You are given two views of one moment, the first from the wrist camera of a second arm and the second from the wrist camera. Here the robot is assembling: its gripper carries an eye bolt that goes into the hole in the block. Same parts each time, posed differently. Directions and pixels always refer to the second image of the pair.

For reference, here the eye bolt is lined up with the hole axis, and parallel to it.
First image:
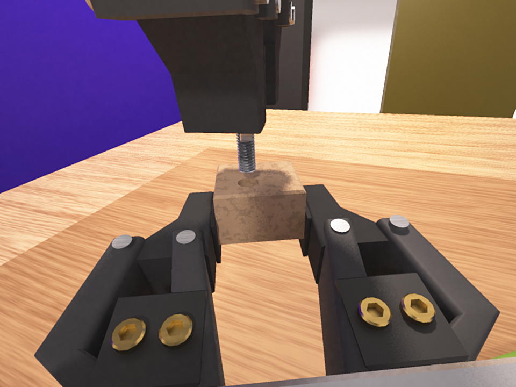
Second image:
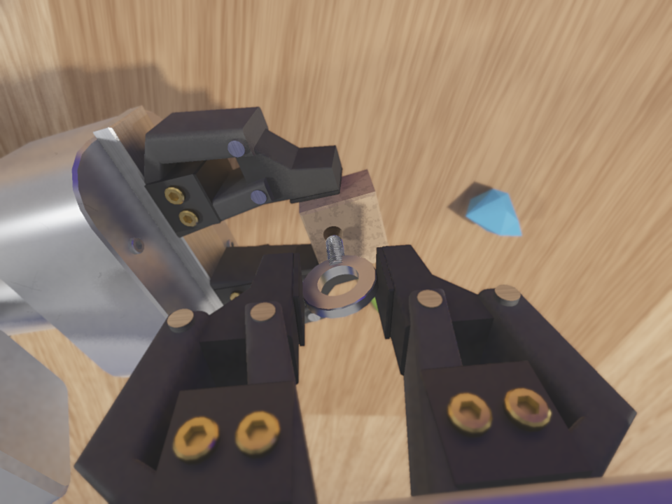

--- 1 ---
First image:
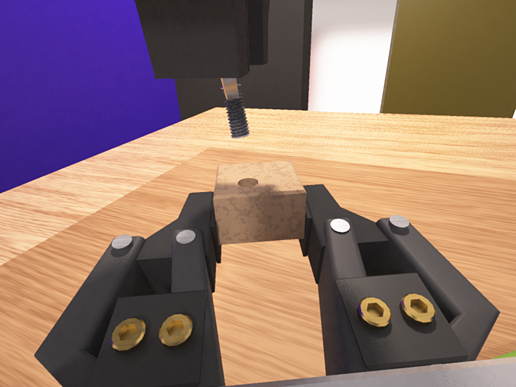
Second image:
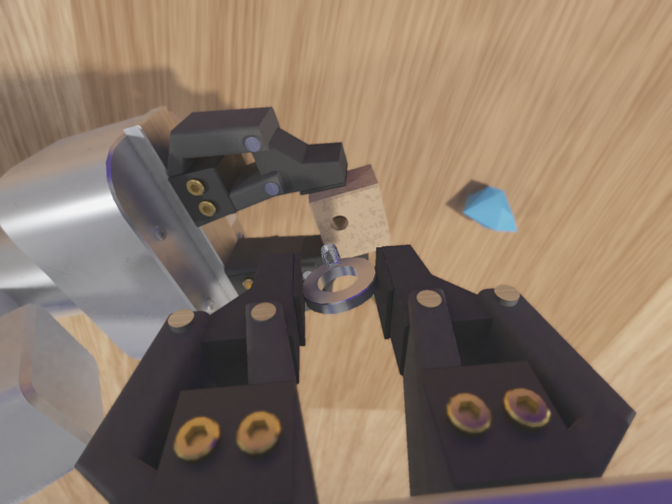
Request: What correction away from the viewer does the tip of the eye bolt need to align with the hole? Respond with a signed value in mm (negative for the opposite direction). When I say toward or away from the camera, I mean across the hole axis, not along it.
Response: +0.5
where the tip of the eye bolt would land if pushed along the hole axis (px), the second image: x=326, y=223
